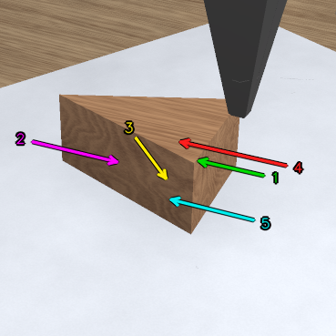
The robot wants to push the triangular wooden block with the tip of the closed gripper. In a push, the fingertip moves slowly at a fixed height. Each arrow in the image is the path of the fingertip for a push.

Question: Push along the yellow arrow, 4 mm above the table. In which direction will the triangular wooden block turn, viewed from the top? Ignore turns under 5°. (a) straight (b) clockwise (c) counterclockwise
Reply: a
